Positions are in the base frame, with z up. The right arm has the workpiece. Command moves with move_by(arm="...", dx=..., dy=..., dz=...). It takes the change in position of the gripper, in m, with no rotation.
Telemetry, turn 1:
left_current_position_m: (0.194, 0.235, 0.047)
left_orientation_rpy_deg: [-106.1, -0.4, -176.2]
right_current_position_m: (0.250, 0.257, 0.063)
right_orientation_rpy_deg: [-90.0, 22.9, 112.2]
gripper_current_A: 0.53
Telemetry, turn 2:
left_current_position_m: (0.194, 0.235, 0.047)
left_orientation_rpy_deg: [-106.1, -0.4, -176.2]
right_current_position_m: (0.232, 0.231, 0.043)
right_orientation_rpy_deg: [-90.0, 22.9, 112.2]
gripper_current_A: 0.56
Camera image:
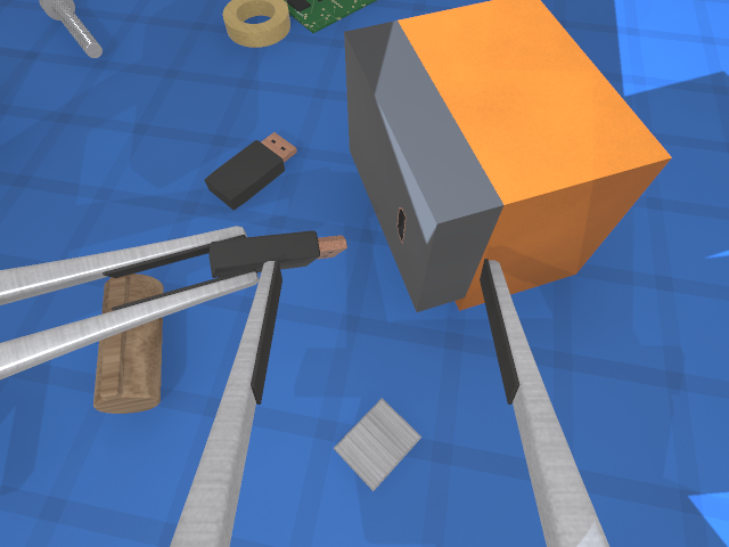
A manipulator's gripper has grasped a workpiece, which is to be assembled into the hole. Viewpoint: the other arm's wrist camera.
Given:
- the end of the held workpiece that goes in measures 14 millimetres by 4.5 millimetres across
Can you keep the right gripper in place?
move_by(arm="right", dx=0.000, dy=0.000, dz=0.000)
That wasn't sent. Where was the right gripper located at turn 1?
(0.250, 0.257, 0.063)
